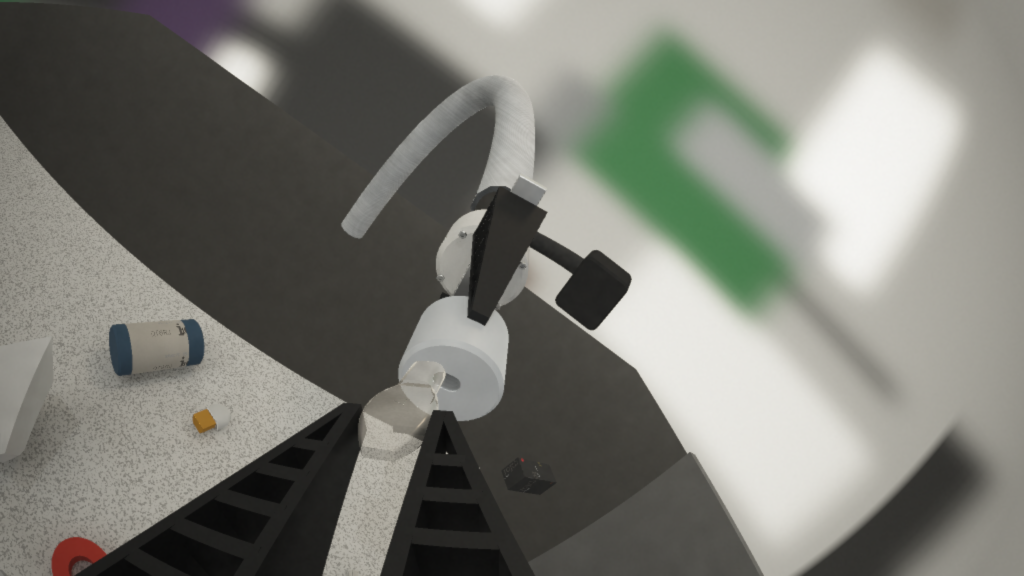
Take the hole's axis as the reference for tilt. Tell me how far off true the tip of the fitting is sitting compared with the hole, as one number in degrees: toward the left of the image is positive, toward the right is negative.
-5°
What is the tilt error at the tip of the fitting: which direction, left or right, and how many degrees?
Right, 5°
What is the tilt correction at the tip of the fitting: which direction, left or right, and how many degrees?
Left, 5°
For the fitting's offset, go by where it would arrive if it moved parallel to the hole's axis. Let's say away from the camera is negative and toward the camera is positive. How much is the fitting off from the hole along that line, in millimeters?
+25.7 mm
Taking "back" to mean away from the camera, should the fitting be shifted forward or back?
back
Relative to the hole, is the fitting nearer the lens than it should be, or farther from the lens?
Nearer
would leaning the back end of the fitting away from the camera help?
yes
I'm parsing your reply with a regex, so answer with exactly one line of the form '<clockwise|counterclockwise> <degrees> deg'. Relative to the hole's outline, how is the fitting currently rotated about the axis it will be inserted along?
counterclockwise 27 deg
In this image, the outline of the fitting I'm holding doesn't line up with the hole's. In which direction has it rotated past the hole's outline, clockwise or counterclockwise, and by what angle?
Counterclockwise, 27°.
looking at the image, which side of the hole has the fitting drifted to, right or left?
left
